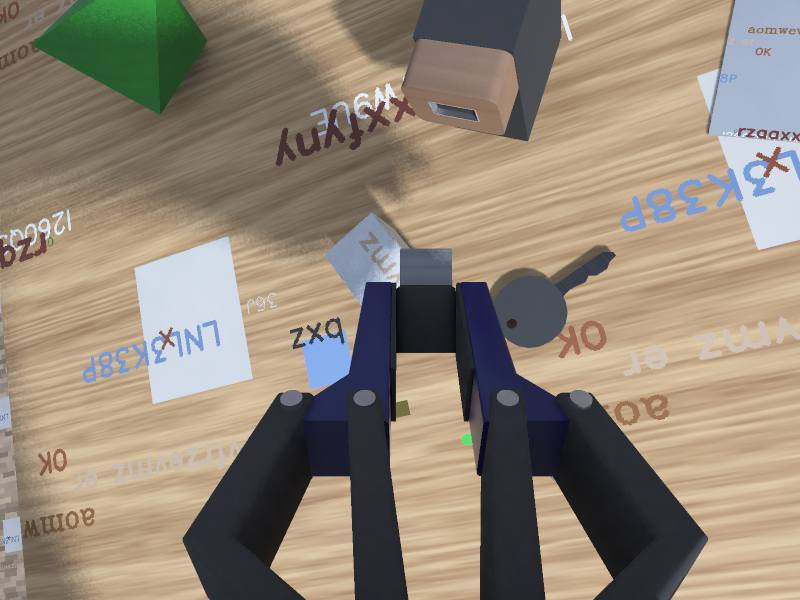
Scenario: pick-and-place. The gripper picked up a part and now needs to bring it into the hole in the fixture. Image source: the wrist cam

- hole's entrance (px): (453, 111)
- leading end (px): (425, 251)
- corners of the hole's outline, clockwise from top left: (429, 101), (474, 110), (478, 121), (435, 113)
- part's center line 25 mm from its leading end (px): (425, 336)
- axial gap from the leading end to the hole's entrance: 47.3 mm
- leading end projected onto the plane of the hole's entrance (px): (474, 97)
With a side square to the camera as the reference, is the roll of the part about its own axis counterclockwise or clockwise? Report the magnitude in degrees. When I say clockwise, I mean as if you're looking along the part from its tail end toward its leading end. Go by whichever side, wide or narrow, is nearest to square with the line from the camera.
clockwise, 3°
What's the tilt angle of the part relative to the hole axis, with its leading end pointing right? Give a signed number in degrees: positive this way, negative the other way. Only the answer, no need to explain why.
-18
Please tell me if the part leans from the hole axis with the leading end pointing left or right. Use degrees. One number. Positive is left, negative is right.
18
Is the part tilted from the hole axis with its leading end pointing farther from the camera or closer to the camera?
farther
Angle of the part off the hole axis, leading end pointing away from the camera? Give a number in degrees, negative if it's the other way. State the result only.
6
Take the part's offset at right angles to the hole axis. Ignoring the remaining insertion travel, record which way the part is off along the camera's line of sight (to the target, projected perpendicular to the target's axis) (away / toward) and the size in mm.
Toward, 15.3 mm
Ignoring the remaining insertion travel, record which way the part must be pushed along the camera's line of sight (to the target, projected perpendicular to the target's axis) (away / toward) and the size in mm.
Away, 15.3 mm
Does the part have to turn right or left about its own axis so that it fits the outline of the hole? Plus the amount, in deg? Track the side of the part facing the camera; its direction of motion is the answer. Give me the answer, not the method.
left, 17°
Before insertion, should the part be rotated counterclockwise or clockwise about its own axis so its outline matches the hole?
counterclockwise
